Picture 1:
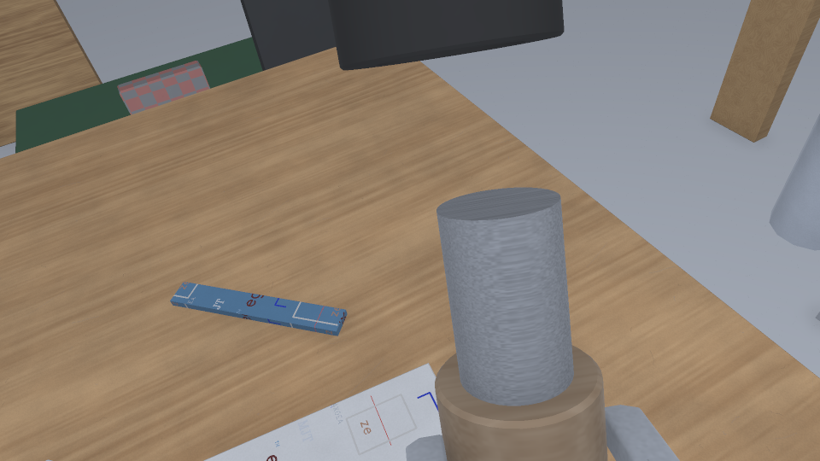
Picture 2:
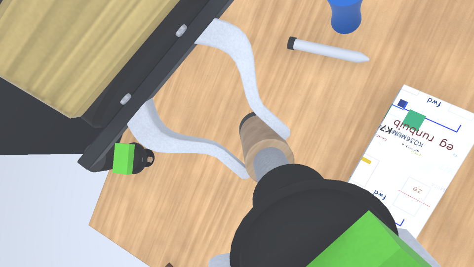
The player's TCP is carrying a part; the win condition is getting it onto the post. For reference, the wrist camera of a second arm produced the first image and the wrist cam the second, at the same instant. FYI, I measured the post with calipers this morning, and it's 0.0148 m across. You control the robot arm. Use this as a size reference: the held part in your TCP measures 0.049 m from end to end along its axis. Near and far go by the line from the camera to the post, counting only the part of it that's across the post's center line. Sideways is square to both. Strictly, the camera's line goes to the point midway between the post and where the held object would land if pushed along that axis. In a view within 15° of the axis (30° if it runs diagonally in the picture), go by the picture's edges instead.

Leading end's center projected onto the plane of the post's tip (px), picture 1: (469, 213)
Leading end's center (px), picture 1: (449, 53)
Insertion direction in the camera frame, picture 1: [0.15, 0.95, 0.27]
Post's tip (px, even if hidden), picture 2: (279, 187)
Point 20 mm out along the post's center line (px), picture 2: (290, 217)
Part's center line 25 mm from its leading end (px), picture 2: (312, 252)
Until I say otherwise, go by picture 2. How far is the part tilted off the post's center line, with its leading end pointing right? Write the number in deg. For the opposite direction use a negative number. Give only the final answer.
0
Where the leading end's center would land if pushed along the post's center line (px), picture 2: (280, 175)
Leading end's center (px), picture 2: (290, 199)
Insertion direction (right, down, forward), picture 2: [-0.04, -0.29, 0.96]
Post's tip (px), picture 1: (497, 202)
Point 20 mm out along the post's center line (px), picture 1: (478, 27)
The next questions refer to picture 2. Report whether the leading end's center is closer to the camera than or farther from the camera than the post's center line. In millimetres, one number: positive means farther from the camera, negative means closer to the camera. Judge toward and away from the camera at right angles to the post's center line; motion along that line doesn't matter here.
-4
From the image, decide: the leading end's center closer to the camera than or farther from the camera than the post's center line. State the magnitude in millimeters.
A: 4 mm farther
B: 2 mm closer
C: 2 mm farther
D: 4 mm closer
D
